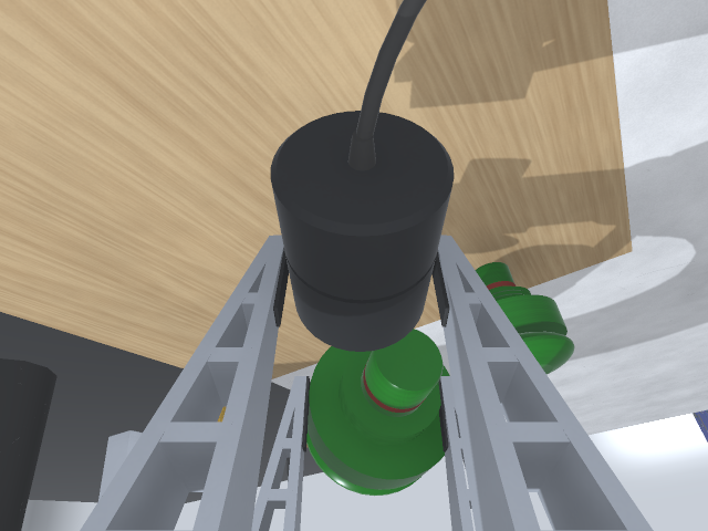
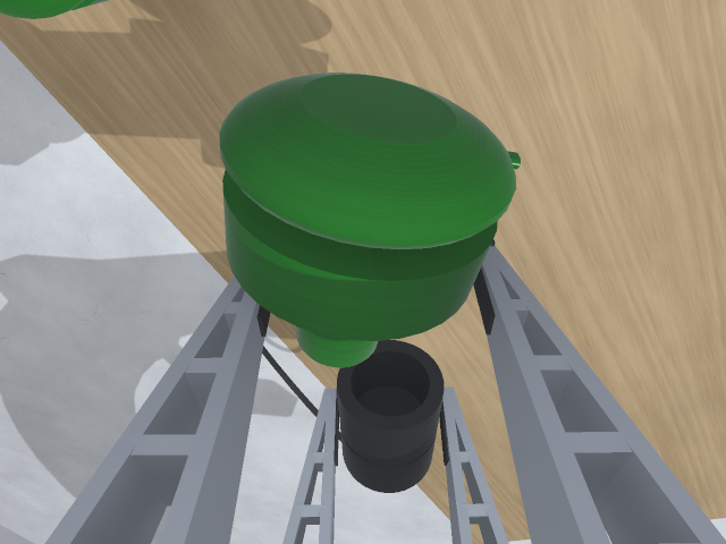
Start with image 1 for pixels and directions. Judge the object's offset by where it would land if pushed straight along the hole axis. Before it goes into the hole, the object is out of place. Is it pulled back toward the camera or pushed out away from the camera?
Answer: Pulled back

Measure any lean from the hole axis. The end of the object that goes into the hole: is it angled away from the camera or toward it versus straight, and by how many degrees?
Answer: Away from the camera, 2.1°

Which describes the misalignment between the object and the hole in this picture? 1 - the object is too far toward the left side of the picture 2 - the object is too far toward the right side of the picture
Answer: 2

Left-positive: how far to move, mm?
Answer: 16.5 mm

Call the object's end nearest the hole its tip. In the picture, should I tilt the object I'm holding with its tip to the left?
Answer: Yes
